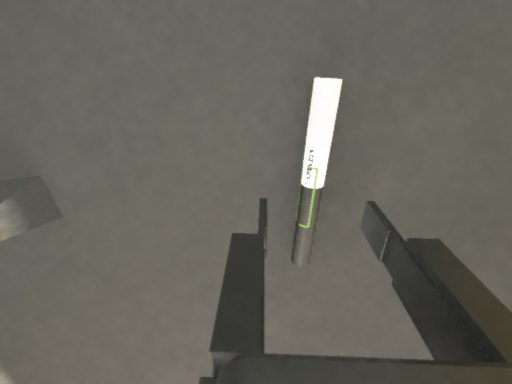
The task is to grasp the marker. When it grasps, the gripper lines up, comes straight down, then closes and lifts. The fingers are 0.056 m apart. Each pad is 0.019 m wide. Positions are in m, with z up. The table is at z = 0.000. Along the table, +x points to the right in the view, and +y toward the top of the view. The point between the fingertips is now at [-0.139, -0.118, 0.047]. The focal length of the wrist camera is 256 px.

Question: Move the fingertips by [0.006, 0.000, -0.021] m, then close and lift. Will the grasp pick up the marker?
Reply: No.

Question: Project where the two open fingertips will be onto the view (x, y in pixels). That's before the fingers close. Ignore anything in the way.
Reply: [276, 194] and [361, 196]

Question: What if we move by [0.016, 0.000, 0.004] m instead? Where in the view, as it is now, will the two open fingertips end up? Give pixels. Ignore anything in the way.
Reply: [294, 216] and [393, 218]

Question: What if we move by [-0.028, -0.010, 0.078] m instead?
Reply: [184, 355] and [352, 362]

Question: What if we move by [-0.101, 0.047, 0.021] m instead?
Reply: [41, 142] and [166, 144]

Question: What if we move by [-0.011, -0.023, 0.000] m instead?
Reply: [248, 242] and [337, 245]

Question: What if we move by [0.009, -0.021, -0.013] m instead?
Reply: [278, 229] and [363, 231]

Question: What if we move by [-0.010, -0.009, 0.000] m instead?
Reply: [250, 224] and [343, 226]

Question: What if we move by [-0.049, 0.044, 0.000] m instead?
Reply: [173, 138] and [282, 140]

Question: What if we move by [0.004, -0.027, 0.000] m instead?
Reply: [273, 248] and [362, 250]
